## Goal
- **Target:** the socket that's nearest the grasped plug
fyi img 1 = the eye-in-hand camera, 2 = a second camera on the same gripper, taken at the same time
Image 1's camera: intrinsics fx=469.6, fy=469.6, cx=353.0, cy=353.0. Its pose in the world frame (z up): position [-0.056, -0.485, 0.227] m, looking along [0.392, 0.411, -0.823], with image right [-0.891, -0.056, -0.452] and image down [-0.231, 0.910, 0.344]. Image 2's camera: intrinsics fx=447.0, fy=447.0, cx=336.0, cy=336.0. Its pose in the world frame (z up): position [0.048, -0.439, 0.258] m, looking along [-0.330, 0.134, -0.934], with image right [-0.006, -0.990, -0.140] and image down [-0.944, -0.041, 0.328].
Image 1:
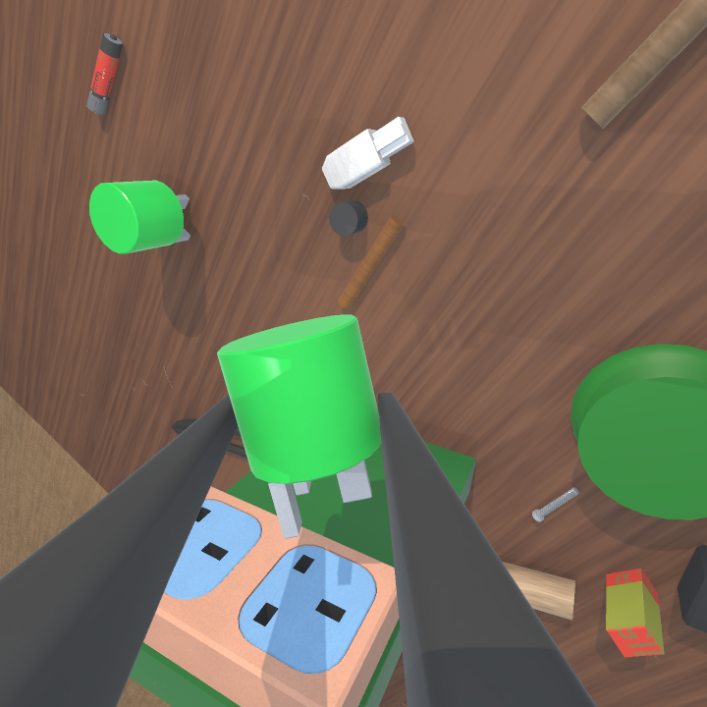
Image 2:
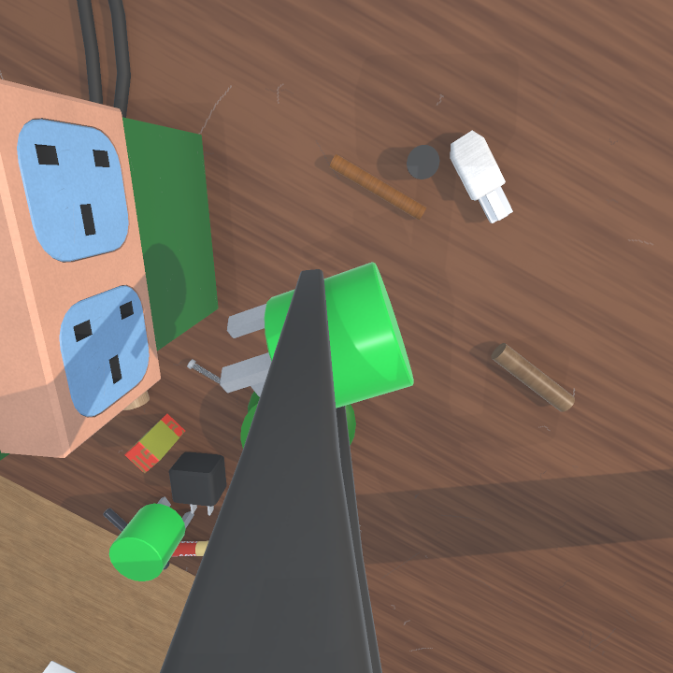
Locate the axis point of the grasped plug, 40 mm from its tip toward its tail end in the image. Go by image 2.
(363, 332)
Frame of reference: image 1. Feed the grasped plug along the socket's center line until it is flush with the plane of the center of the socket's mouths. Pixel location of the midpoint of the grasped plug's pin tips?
(327, 608)
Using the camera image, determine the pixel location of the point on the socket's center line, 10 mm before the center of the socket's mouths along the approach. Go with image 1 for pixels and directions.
(311, 578)
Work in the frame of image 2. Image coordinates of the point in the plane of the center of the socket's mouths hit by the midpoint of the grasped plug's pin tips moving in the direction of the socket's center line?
(115, 365)
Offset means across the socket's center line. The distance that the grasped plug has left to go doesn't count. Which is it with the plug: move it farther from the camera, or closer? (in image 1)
Move it farther from the camera, 3 mm.
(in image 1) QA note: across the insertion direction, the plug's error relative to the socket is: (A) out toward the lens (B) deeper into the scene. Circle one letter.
A
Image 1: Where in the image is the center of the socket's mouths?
(310, 600)
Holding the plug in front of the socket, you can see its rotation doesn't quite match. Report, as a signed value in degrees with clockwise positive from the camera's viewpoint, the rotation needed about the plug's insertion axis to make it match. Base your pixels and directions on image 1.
+26.7 degrees
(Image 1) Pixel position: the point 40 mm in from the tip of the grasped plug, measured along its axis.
(297, 367)
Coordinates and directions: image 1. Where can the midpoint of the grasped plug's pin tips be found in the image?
(332, 502)
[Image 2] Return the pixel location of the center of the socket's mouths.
(111, 347)
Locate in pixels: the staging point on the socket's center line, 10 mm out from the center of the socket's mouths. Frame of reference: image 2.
(140, 349)
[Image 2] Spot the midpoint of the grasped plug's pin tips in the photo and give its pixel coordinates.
(242, 372)
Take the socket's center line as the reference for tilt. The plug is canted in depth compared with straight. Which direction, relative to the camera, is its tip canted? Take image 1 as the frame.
Toward the camera
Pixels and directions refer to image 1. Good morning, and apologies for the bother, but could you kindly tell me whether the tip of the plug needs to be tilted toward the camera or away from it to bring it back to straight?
Away
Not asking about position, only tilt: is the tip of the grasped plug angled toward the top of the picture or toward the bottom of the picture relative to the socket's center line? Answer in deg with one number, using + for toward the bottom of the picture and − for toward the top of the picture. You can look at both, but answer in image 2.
19.8
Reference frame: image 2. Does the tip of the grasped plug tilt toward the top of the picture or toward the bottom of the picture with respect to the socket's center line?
down
